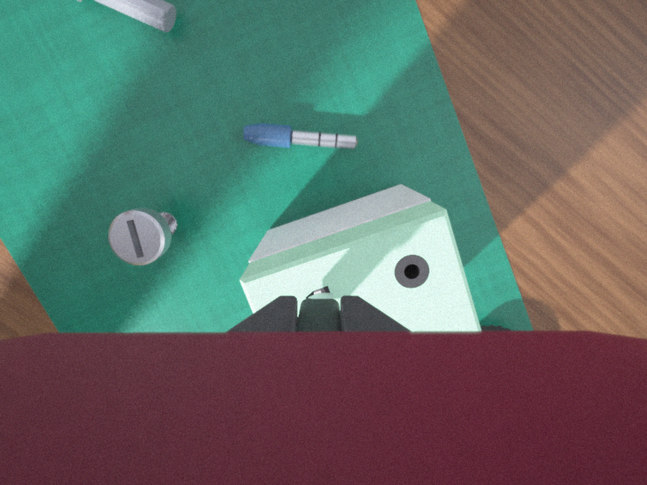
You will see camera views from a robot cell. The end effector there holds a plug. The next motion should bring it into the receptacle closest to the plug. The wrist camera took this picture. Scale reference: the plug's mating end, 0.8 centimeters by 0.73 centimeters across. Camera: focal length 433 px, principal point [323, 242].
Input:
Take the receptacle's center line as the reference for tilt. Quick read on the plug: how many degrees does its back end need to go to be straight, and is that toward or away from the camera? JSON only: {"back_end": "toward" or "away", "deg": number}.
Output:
{"back_end": "away", "deg": 2}
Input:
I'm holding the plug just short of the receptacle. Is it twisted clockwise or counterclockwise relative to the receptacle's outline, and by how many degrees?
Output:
Clockwise, 19 degrees.
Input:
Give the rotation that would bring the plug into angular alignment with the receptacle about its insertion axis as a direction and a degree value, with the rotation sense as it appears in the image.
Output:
anticlockwise 19 deg
